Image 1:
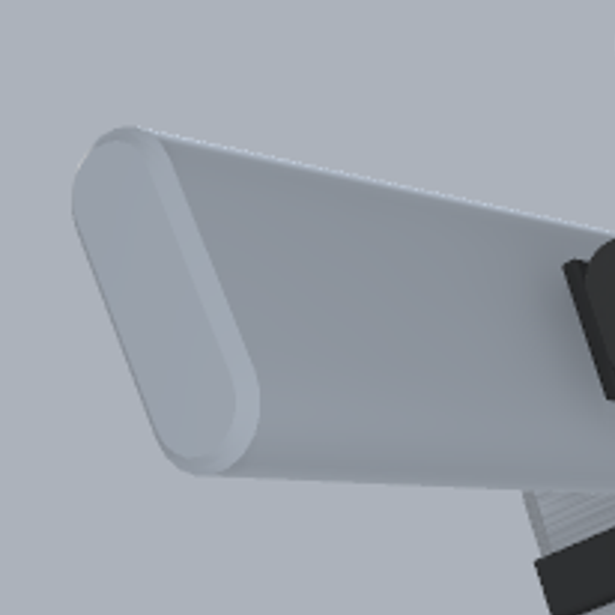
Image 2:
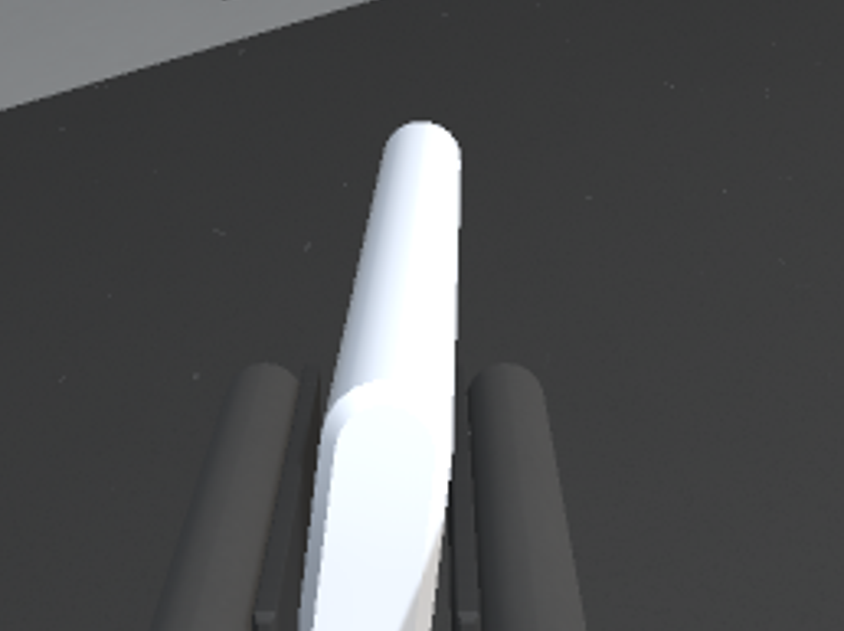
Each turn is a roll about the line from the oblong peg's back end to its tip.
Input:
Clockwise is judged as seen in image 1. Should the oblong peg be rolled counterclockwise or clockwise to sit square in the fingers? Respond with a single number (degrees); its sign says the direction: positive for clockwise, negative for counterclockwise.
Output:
+7
